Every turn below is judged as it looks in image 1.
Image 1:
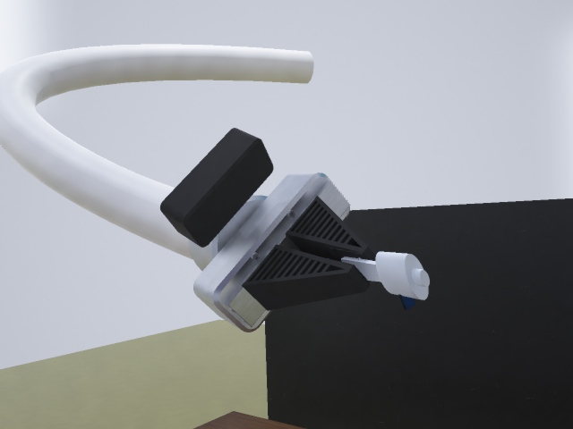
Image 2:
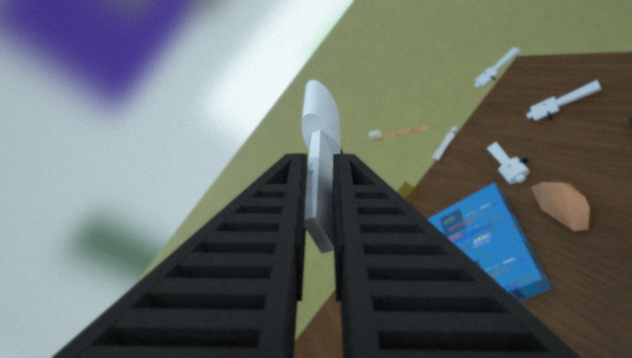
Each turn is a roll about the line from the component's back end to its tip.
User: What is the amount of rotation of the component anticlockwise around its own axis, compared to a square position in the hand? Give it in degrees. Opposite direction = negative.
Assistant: -23.1
